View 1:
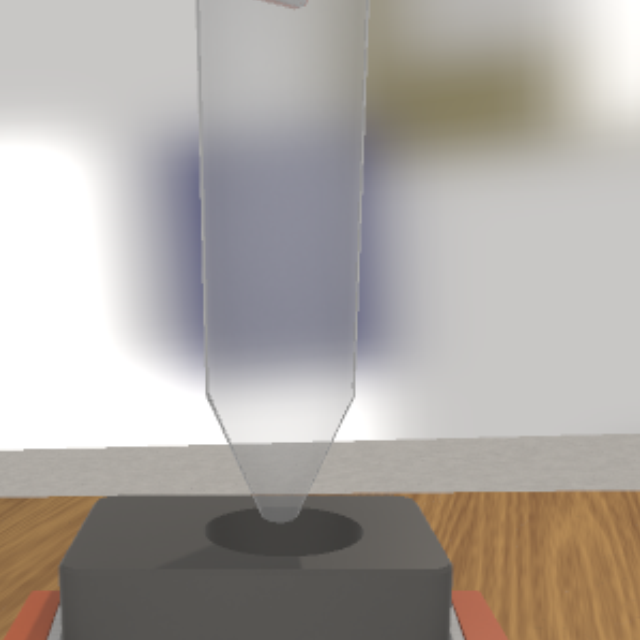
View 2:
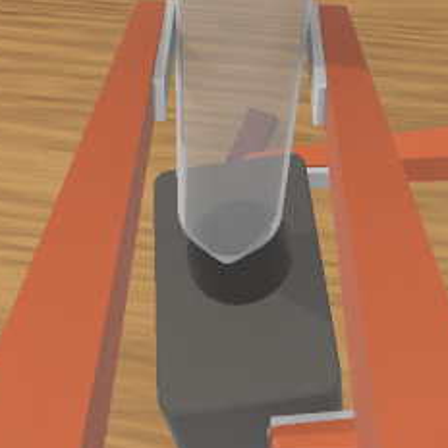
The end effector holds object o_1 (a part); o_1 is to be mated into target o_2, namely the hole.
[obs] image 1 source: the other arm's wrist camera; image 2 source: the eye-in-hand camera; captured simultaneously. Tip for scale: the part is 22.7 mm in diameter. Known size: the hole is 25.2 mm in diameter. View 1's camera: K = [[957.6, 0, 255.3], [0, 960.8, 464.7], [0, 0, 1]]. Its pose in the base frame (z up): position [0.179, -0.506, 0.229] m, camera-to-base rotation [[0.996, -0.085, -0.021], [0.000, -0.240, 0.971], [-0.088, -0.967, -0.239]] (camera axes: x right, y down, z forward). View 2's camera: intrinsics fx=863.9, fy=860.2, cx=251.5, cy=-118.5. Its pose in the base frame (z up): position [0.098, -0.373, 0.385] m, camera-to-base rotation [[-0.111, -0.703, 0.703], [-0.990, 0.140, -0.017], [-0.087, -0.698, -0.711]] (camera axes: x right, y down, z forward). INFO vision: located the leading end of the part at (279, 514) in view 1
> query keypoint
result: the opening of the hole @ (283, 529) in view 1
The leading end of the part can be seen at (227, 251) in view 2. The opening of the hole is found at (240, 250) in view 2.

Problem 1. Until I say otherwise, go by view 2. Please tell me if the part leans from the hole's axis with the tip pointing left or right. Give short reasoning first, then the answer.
Tip at (227, 251)
50 mm back along its center line: (235, 124)
If it were straight, that would be at (198, 127)
The difference has a component of 36.2 px right
At about 5.2 px/mm, that's 36.2 / 5.2 = 7.0 mm
Its back end leans asin(7.0 / 50) = 8° that way, so its tip points left
So: Left

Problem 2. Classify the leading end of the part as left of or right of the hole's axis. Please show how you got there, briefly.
Tip at (227, 251), hole at (240, 250)
Gap along the axis ≈ 1.5 mm
Pushed straight in, it lands at (228, 254)
Its miss has a component of 12.7 px left
Scale that way ≈ 4.34 px/mm
Offset = 12.7 / 4.34 = 2.9 mm
So: Left
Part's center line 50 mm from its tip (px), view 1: (281, 190)
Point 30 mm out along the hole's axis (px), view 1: (284, 338)
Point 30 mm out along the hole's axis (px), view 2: (225, 181)
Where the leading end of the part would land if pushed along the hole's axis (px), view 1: (279, 524)

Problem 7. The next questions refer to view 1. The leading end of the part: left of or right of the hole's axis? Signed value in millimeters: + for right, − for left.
-0.7

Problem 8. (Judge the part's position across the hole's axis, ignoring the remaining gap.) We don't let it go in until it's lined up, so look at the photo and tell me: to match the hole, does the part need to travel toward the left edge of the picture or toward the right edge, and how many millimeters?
Toward the right edge, 0.7 mm
